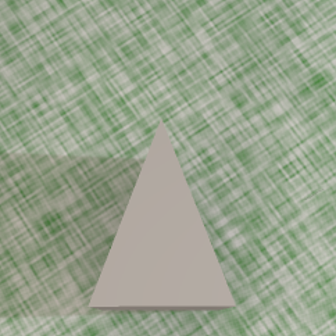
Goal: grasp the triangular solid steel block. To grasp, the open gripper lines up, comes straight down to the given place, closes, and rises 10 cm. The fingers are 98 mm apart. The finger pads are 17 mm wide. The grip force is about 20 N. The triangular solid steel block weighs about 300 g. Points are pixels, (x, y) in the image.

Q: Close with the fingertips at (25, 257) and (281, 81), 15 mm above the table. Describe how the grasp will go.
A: It's held firmly, and lifts cleanly.
